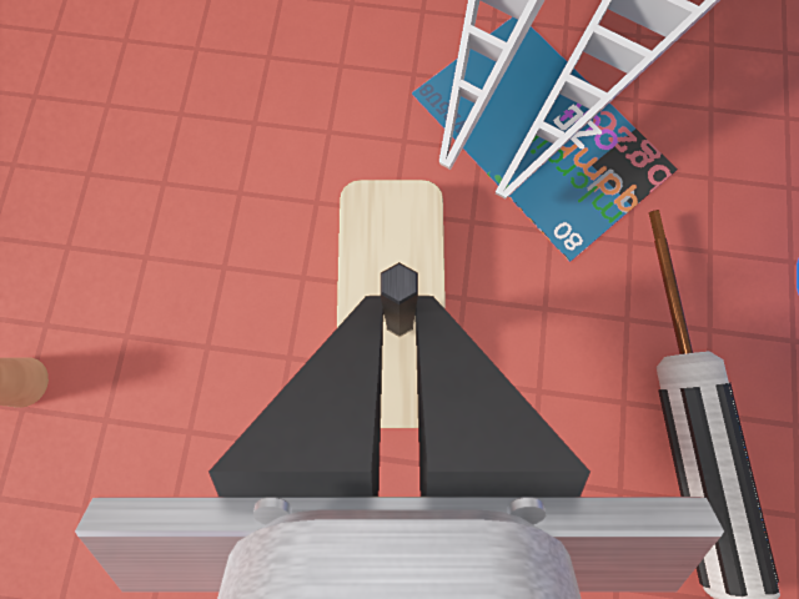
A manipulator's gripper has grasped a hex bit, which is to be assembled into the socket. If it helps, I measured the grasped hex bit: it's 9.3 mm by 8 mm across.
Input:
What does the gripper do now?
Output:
It's lined up and straight, so push it straight in.

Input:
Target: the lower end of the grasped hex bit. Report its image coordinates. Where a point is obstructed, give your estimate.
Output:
[399, 321]

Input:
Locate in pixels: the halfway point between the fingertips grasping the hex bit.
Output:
[399, 300]

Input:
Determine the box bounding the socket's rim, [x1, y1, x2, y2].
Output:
[386, 308, 412, 336]

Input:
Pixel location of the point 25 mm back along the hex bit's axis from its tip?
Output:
[399, 306]

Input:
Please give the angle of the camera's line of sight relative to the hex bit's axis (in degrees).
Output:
9

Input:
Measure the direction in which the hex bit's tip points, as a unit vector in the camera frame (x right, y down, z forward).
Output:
[0.00, 0.20, 0.98]

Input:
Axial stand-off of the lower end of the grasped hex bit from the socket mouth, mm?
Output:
Can't tell exactly from nearly end-on: probably 0 to 15 mm. A side view would settle it.

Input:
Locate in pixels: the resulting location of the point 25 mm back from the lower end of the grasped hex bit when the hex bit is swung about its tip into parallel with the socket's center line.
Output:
[399, 306]

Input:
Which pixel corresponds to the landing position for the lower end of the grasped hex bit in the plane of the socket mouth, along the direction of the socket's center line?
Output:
[399, 322]

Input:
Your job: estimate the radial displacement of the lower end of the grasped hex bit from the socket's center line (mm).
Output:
0.1
